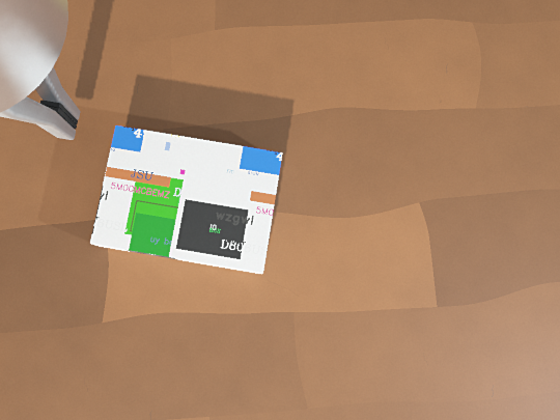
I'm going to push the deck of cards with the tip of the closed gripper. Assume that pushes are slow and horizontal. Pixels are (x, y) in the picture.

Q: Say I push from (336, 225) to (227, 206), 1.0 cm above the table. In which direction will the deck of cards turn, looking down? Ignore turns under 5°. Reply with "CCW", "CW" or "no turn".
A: no turn
